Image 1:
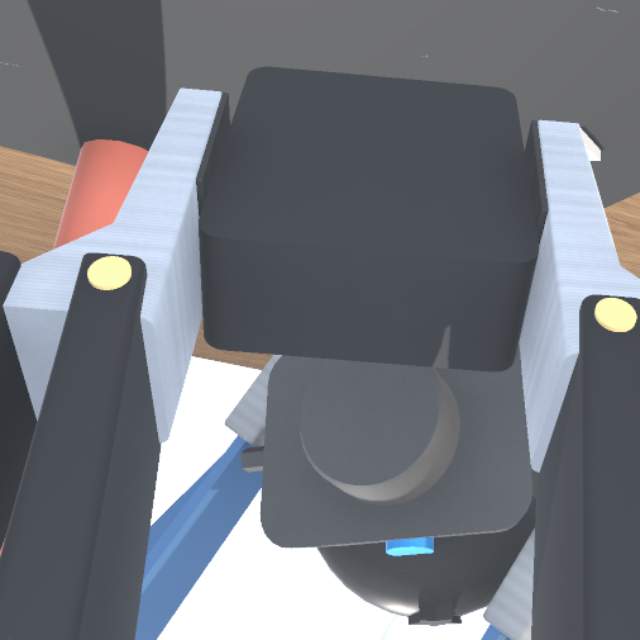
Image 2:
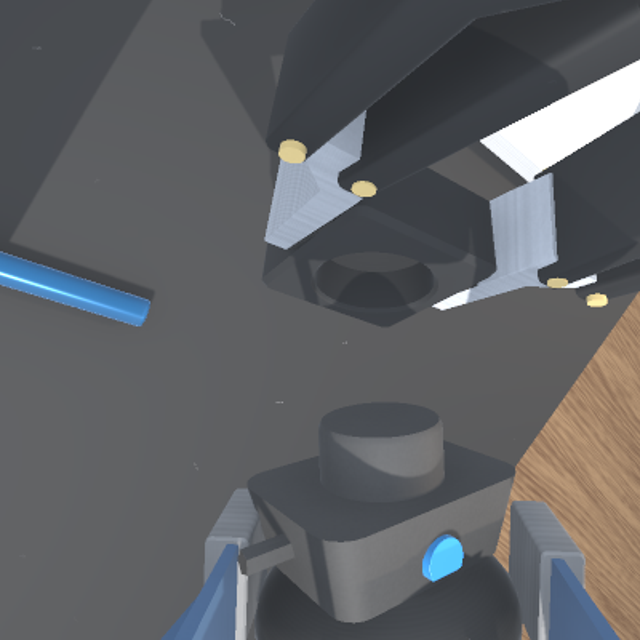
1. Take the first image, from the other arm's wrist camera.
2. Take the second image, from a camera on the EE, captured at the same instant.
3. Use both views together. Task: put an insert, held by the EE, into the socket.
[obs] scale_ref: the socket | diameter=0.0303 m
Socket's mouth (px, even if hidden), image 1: (375, 256)
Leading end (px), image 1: (368, 410)
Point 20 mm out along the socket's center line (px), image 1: (367, 347)
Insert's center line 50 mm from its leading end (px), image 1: (443, 480)
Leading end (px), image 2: (379, 418)
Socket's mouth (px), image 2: (374, 285)
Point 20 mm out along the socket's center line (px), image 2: (372, 360)
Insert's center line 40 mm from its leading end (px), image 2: (386, 598)
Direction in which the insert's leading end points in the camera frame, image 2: [-0.04, -1.00, -0.01]
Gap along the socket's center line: 34 mm
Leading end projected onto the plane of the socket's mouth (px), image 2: (382, 284)
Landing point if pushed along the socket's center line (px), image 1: (382, 264)
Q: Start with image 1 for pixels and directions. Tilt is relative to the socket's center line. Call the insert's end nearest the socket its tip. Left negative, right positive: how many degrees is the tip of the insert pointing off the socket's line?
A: -21°
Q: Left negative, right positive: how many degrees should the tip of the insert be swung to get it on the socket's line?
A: 21°
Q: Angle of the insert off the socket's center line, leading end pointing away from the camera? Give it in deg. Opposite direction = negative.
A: -25
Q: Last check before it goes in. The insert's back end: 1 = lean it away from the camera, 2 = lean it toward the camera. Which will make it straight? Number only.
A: 2
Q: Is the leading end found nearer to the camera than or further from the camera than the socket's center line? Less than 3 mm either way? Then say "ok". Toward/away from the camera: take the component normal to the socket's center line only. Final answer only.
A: ok
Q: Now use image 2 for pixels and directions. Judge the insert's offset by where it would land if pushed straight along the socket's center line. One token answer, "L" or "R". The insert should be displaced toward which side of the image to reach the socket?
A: L
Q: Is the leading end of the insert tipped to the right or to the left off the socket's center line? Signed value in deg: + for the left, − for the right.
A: 3
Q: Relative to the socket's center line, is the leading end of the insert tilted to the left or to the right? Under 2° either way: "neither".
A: Left
